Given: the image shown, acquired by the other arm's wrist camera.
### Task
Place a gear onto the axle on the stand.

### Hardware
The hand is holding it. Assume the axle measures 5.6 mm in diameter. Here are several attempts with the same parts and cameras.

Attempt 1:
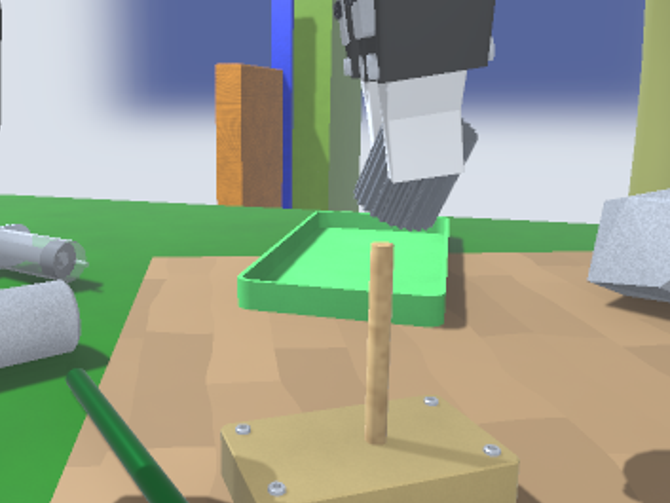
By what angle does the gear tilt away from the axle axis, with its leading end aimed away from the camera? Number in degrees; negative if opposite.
20
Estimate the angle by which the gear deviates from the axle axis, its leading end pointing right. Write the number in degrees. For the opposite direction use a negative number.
-20
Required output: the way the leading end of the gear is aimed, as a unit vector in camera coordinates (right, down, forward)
[-0.25, 0.79, 0.55]

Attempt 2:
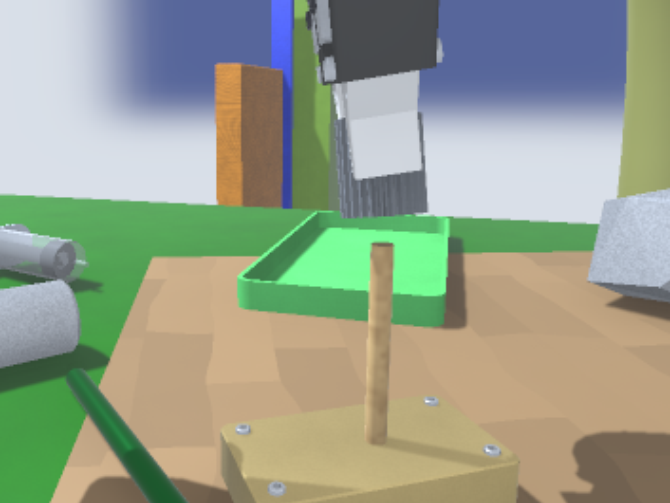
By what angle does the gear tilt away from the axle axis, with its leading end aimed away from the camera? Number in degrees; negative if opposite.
-8
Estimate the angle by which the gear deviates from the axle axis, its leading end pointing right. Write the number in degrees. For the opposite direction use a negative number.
6
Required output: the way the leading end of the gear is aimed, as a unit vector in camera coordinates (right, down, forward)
[0.07, 1.00, 0.04]

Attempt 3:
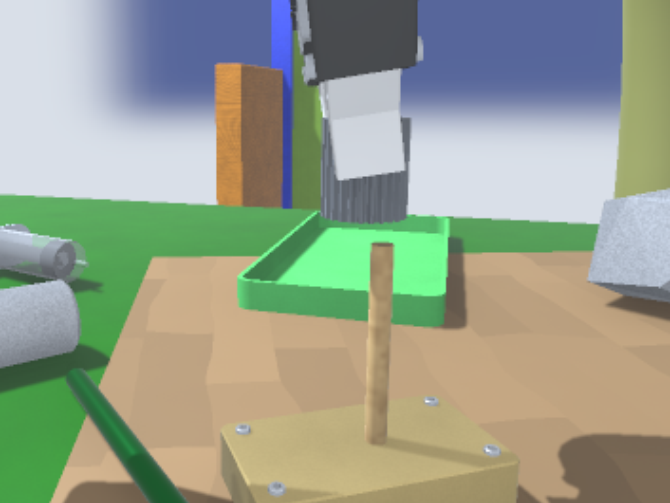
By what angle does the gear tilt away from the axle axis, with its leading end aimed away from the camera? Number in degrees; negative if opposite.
0
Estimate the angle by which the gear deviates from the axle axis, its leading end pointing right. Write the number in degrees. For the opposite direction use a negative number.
0
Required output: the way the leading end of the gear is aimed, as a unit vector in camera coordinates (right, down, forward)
[0.00, 0.98, 0.19]

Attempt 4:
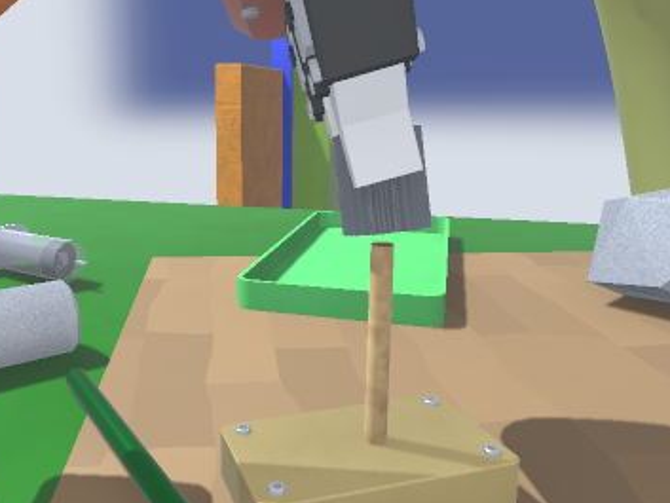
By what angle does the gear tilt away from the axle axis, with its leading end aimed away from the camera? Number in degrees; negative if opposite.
-8
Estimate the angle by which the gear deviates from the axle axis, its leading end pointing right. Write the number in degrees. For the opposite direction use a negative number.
8
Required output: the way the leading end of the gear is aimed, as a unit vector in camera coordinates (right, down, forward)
[0.12, 0.99, 0.03]

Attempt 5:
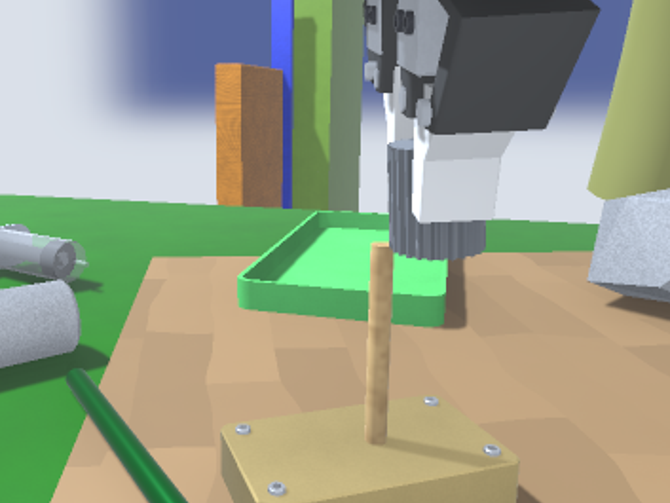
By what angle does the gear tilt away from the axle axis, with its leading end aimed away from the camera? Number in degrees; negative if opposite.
4
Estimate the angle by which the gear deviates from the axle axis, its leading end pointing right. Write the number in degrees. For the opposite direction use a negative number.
3
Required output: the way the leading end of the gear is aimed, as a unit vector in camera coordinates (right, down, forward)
[0.08, 0.97, 0.25]

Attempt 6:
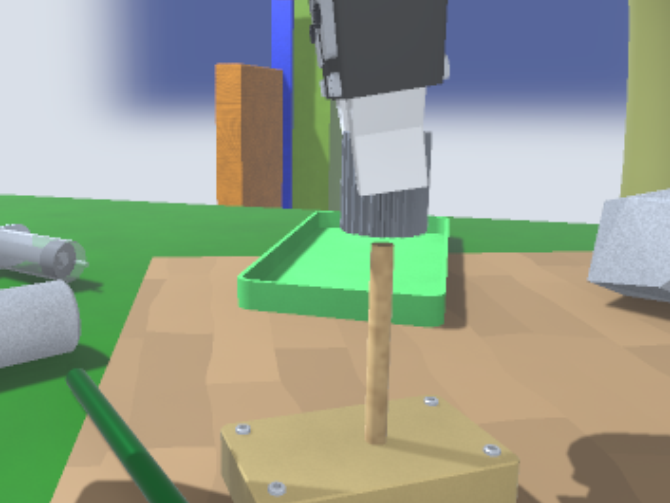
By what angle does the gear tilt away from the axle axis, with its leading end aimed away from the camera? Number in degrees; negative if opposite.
0
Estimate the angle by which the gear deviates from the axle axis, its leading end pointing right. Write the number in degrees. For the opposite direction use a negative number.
0
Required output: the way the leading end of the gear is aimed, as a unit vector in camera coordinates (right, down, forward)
[0.00, 0.98, 0.19]

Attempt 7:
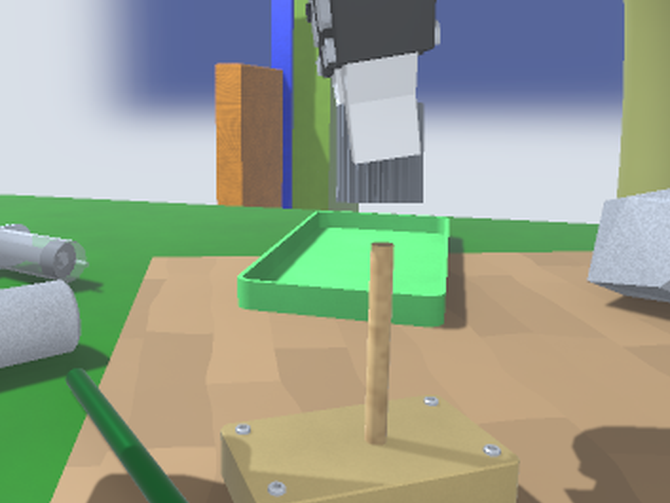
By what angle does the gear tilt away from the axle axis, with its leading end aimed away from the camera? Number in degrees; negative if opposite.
-8
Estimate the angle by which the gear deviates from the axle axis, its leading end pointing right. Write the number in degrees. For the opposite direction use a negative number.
1
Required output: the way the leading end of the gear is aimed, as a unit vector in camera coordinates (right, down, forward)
[0.00, 1.00, 0.04]

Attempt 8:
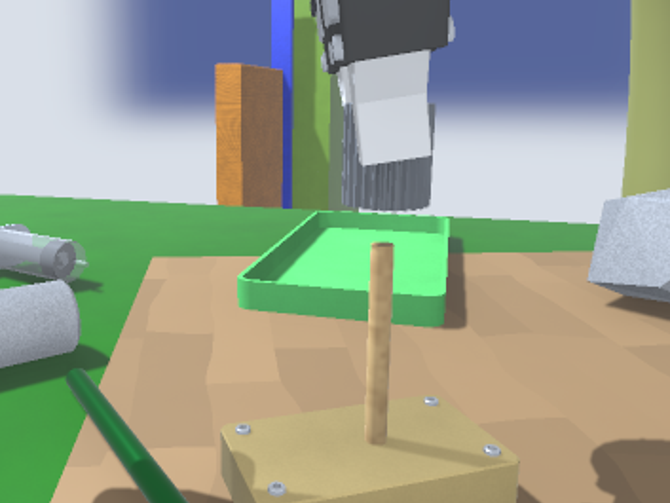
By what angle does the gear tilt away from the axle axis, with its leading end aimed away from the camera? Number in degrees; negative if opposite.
1
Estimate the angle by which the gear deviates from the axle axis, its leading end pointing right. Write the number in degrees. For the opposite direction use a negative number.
0
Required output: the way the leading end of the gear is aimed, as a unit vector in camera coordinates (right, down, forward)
[0.00, 0.98, 0.21]
